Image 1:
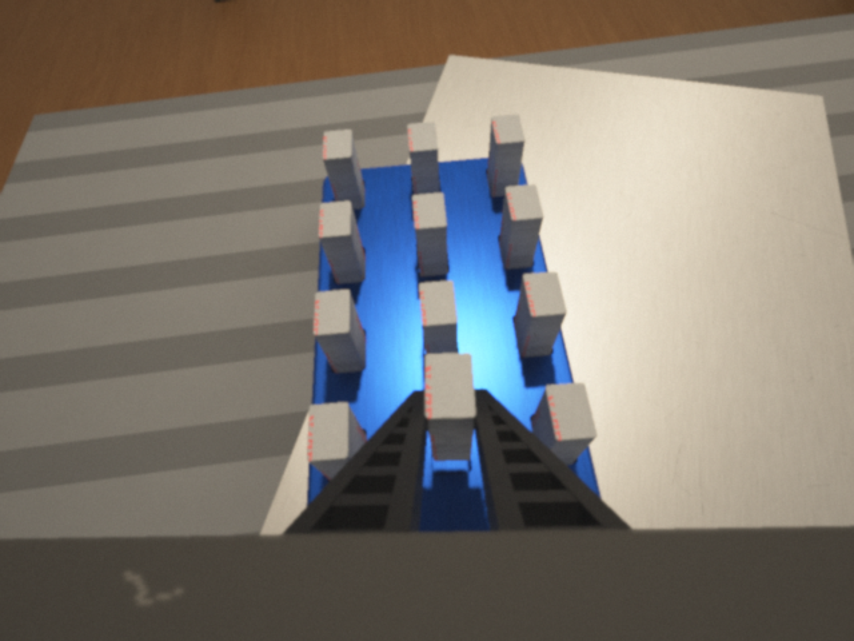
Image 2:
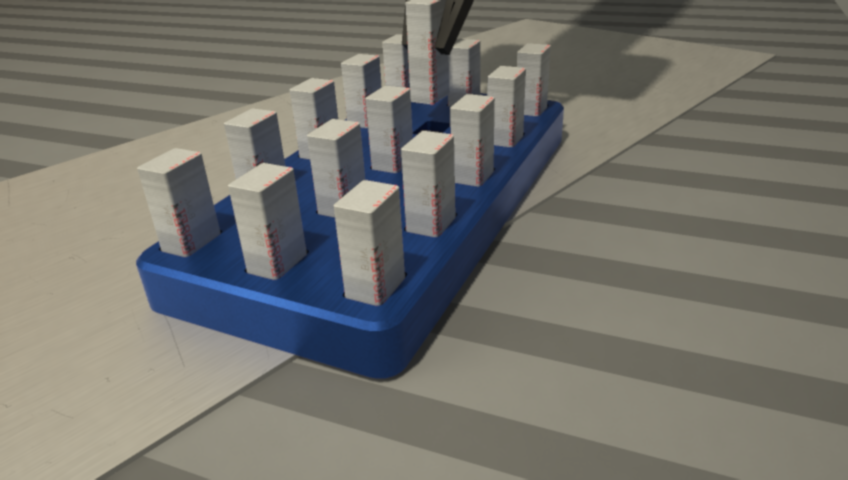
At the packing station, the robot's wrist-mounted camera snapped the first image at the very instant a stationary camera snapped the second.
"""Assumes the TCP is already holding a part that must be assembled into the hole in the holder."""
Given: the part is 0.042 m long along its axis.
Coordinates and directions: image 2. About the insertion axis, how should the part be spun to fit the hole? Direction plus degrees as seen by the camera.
CCW 3.4°
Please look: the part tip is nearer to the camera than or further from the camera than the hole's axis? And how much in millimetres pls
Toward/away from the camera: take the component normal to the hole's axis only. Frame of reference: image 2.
0 mm
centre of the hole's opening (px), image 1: (450, 447)
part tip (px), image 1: (451, 434)
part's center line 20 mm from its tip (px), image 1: (450, 414)
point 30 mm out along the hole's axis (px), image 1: (448, 420)
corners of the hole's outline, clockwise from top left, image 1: (428, 422), (466, 419), (472, 472), (432, 476)
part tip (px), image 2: (430, 97)
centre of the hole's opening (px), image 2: (432, 128)
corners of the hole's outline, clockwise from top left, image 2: (410, 133), (427, 120), (453, 123), (437, 137)
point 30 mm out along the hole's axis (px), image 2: (430, 64)
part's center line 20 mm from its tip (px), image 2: (428, 53)
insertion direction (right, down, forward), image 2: [0.04, 0.86, 0.51]
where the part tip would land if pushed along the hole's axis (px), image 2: (431, 128)
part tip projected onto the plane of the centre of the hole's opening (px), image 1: (451, 446)
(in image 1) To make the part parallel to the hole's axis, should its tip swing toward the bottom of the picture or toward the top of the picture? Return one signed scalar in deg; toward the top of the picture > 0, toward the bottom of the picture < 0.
0.0
